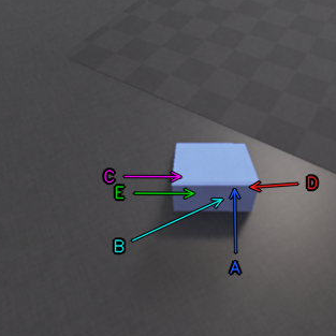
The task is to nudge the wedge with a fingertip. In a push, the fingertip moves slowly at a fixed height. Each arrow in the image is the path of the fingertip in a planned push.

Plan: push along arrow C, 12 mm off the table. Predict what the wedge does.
It slides along with almost no turn.

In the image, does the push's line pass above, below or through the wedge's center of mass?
Through it
